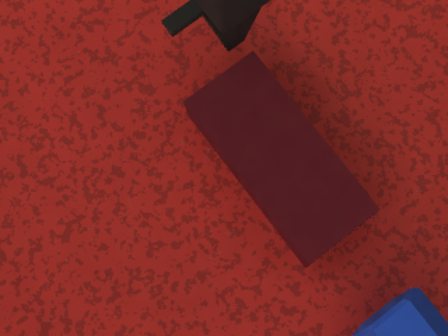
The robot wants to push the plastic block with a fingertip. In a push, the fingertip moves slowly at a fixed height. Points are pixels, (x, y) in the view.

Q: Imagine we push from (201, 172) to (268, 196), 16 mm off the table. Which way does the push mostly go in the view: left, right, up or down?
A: right

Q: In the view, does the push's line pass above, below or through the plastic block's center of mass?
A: Below it

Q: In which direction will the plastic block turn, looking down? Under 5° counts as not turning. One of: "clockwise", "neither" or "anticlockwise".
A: anticlockwise
